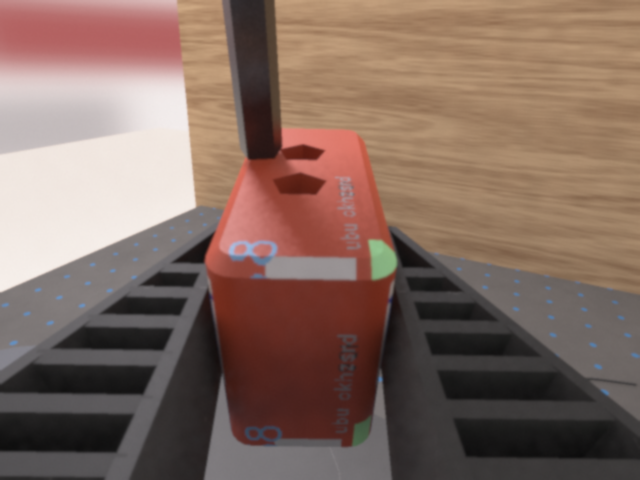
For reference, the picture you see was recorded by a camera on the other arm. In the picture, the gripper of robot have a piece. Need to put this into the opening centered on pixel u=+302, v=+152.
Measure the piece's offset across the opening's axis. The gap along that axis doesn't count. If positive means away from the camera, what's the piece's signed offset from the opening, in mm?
-1 mm
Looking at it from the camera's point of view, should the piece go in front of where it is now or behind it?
behind
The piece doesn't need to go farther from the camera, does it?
Yes, it does.
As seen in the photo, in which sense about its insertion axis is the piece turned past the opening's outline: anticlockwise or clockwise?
anticlockwise
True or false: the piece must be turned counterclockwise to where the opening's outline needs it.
False
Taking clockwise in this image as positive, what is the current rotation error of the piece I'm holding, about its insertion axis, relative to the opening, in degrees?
-6°
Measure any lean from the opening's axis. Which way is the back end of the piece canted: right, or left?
It's canted left.
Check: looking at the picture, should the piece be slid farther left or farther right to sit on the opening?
Farther right
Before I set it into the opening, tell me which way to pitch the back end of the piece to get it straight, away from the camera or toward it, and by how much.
Away from the camera by 6°
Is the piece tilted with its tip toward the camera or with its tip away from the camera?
It's tilted 6° with its tip away from the camera.
